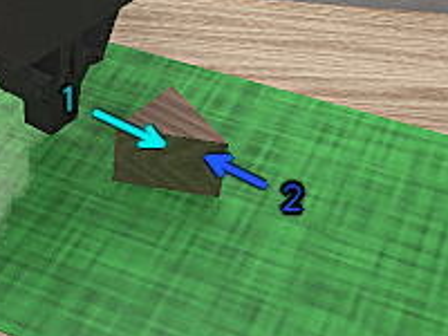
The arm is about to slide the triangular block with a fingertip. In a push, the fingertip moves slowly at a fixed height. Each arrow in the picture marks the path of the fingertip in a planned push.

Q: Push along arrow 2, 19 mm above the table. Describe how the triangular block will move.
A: It slides along with almost no turn.
